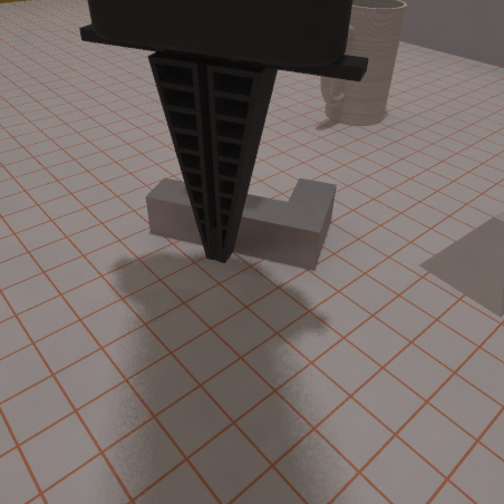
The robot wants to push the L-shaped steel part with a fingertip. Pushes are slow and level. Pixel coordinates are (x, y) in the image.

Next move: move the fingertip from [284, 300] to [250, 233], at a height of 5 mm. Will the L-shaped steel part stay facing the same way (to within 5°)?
Yes
